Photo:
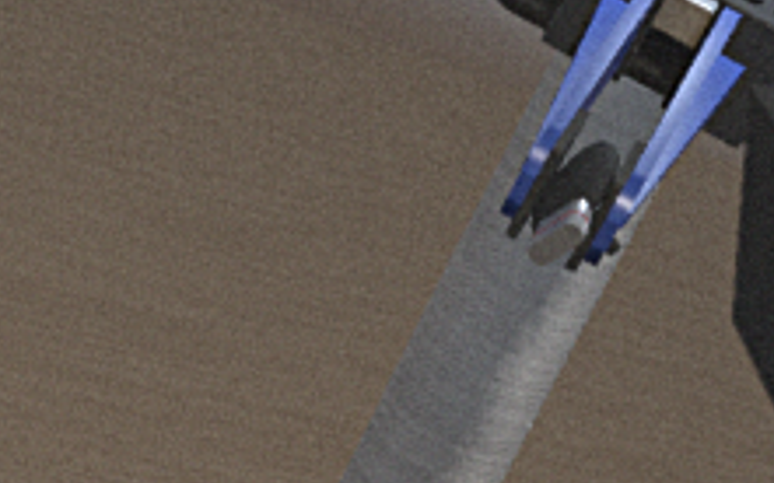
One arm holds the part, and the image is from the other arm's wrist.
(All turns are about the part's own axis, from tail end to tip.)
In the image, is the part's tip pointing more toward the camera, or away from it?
Toward
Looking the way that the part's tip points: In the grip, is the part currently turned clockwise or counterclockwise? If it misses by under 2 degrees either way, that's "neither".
Counterclockwise
